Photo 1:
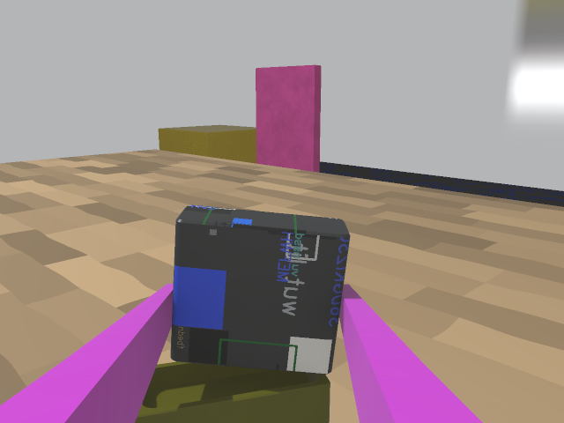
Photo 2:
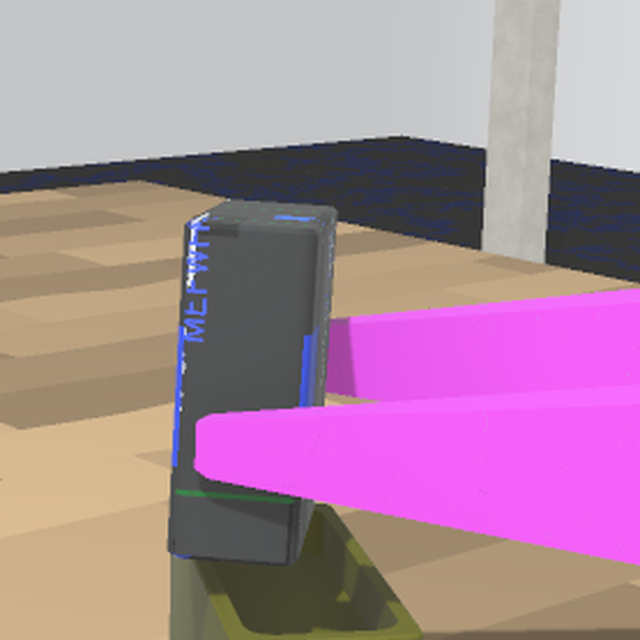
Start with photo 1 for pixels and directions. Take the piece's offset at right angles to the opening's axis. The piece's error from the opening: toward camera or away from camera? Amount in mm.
Away from camera, 5.7 mm.

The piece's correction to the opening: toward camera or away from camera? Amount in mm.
Toward camera, 5.7 mm.

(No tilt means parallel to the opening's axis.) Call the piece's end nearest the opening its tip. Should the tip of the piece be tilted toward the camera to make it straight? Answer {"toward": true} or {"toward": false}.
{"toward": true}

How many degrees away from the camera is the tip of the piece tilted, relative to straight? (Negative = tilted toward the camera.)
2.2°

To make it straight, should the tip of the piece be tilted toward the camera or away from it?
The tip should be tilted 2.2° toward the camera.

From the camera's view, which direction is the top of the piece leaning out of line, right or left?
Right

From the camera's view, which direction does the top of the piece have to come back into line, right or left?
Left

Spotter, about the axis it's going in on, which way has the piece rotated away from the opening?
Clockwise

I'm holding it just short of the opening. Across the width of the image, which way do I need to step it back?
To the left.

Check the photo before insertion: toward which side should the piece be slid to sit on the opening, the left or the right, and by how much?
The left, 7.4 mm

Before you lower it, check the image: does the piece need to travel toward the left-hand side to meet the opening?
Yes
